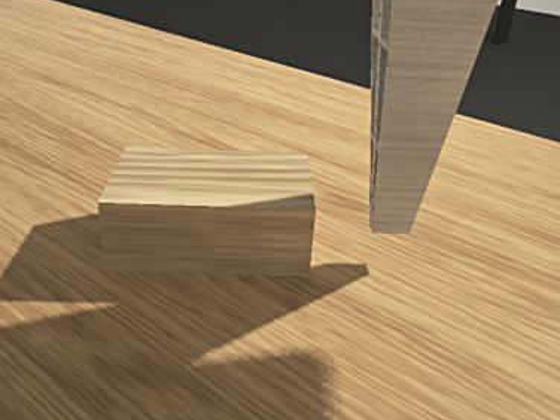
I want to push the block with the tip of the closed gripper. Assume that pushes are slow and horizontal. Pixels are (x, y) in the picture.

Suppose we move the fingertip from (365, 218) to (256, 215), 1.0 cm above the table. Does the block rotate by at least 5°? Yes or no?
No
